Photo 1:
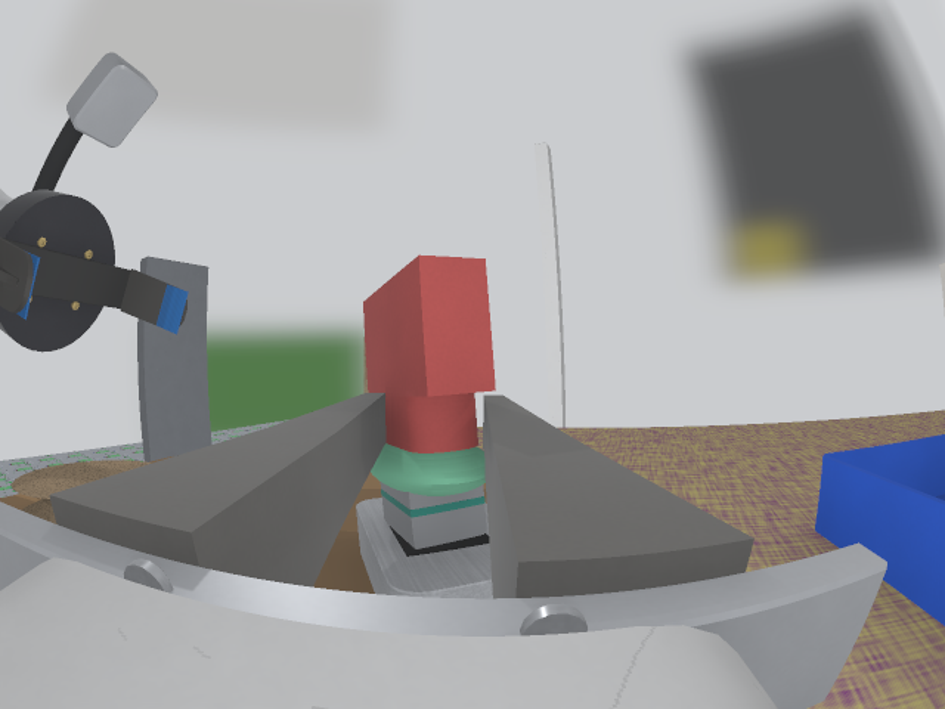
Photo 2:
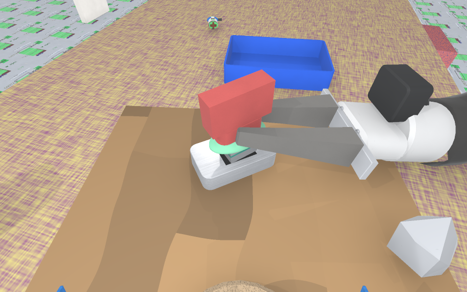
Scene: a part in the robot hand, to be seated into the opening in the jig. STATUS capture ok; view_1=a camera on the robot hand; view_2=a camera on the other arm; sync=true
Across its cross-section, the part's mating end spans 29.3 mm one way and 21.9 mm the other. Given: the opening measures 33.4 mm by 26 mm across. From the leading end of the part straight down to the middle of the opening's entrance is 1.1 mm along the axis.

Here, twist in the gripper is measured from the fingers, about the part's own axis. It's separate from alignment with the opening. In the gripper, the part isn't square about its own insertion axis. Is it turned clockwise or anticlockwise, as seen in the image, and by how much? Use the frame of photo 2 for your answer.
anticlockwise, 26.4°

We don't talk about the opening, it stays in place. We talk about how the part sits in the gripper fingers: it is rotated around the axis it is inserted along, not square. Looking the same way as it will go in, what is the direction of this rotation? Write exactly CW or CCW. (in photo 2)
CCW

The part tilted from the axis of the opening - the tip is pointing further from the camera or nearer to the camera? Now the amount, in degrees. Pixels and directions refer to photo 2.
2.7° further

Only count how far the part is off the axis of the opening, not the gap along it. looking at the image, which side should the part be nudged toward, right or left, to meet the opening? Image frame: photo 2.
left

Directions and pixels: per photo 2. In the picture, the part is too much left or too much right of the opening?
Too much right

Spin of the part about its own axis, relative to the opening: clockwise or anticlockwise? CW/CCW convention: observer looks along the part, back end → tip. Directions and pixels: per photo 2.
Anticlockwise

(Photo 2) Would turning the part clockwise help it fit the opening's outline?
Yes.

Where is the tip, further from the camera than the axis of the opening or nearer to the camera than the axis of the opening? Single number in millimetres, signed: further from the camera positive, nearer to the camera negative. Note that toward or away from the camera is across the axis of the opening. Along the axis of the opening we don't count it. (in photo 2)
-0.5
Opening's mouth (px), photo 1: (435, 530)
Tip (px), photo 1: (432, 529)
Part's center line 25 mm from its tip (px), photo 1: (425, 449)
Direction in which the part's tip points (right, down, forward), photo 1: [0.07, 1.00, -0.06]
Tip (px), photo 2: (237, 149)
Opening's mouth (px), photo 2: (235, 150)
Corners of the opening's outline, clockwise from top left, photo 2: (214, 146), (244, 136), (257, 153), (225, 165)
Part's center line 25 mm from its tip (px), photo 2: (237, 132)
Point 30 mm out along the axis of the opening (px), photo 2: (236, 127)
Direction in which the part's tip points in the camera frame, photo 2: [0.03, 0.65, 0.76]
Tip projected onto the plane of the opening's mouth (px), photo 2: (237, 150)
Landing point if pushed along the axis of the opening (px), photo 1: (432, 532)

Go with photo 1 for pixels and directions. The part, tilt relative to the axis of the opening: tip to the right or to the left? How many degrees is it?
2.1° right
